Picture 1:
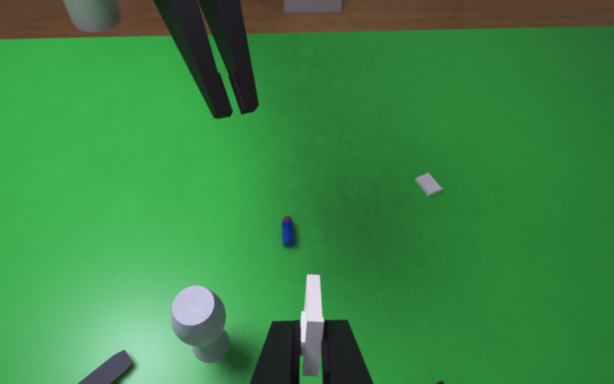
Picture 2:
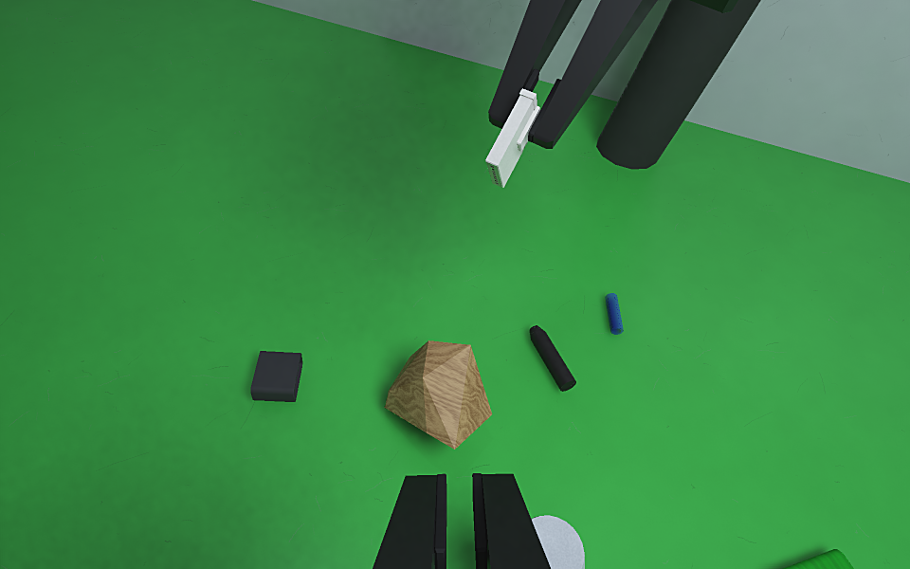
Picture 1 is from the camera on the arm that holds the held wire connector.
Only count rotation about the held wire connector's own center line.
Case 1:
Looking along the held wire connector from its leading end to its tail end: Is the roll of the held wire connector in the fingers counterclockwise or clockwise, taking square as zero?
Counterclockwise

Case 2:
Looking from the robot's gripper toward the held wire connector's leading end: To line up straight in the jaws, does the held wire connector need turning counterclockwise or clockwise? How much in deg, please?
Counterclockwise, 5°
